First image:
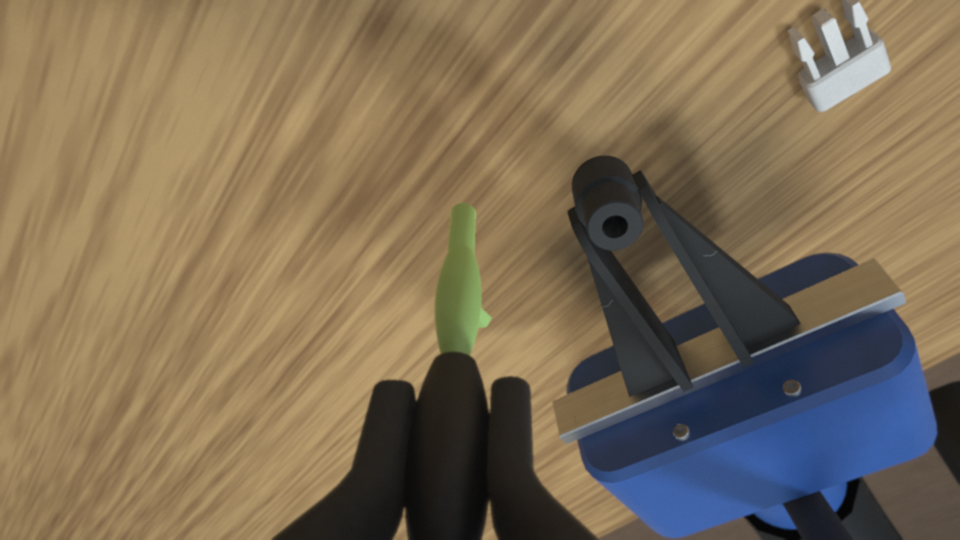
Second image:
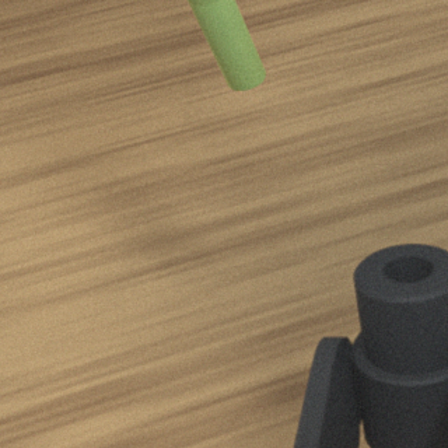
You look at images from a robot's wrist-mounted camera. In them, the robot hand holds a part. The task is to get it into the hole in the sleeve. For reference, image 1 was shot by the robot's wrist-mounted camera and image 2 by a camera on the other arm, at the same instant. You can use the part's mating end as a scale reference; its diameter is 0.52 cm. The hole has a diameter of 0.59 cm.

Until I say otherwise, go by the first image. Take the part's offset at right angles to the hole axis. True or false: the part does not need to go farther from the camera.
False
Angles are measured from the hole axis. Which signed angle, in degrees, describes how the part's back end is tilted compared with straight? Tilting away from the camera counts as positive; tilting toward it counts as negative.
+17°
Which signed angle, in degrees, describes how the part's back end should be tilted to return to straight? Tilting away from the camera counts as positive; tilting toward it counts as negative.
-17°
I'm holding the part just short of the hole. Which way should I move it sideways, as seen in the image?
Right.
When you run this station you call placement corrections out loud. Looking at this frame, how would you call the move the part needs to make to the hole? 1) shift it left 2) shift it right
2
